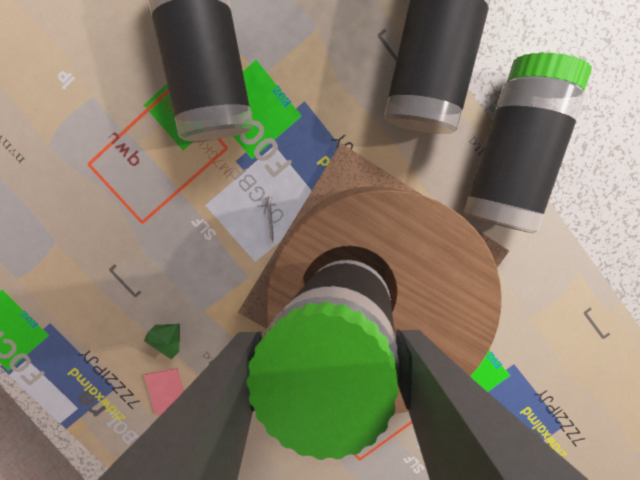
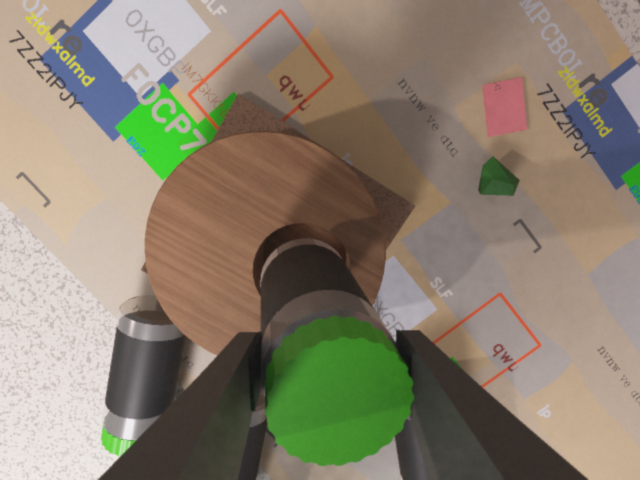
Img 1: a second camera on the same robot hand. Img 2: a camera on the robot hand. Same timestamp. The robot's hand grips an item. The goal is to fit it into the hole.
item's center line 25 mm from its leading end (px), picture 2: (310, 299)
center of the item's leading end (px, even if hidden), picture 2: (304, 278)
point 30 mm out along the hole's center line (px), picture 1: (353, 314)
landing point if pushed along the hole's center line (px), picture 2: (305, 271)
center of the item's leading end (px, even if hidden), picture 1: (347, 301)
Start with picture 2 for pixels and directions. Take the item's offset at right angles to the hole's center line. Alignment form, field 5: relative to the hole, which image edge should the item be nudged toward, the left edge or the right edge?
Left edge
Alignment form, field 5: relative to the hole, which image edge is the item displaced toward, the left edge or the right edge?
Right edge
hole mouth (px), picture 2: (301, 271)
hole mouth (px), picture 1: (348, 293)
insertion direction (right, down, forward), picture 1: [0.00, -0.18, 0.98]
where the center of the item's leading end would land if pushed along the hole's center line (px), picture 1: (345, 293)
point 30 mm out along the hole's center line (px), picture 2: (298, 289)
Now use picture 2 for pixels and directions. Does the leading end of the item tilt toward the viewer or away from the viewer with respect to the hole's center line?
toward
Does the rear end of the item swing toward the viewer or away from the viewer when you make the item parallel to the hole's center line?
toward
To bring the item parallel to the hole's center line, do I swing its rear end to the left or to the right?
left
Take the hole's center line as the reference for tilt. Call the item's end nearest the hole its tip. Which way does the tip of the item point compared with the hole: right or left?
Left
